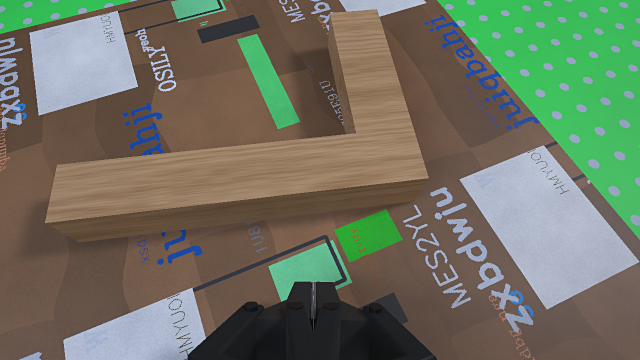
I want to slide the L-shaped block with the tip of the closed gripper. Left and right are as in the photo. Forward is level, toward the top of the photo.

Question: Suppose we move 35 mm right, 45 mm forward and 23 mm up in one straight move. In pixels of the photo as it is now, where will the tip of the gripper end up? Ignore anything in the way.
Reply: (400, 182)

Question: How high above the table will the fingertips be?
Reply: 35 mm

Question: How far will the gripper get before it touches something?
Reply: All the way
